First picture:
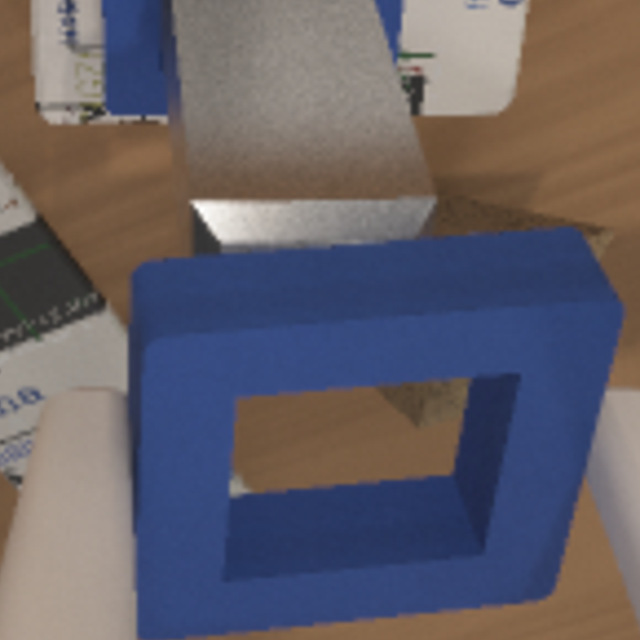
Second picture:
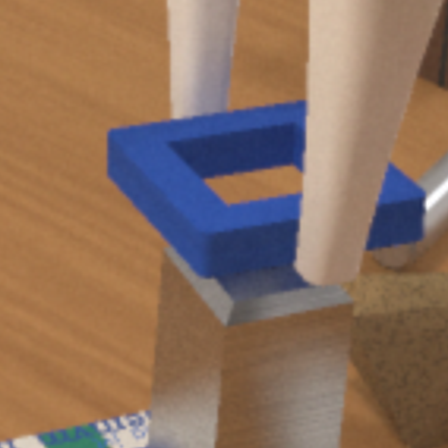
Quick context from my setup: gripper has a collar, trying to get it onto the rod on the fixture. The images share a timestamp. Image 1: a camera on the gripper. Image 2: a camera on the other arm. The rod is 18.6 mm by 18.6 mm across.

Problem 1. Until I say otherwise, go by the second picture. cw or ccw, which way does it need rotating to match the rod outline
ccw
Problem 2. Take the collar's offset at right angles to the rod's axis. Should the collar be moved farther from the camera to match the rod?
No
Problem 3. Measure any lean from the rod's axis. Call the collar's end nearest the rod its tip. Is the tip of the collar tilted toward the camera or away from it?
toward
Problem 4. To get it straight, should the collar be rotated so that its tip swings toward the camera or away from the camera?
Away from the camera
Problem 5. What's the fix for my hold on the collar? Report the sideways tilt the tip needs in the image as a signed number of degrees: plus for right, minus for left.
-3°
